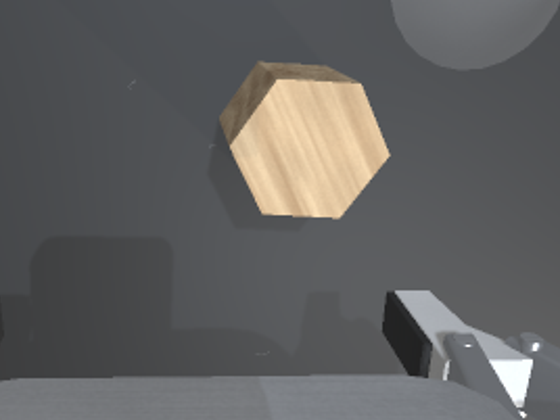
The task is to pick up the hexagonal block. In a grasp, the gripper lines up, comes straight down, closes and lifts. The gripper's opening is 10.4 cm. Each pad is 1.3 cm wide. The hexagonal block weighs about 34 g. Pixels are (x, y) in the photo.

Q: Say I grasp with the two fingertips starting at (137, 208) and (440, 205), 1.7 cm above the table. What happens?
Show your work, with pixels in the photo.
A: Way in: clear.
The fingers overlap it by 2.3 cm from their tips.
They only catch its edge, so the first finger pushes it aside.
Answer: A finger catches its edge, and pushes it aside.
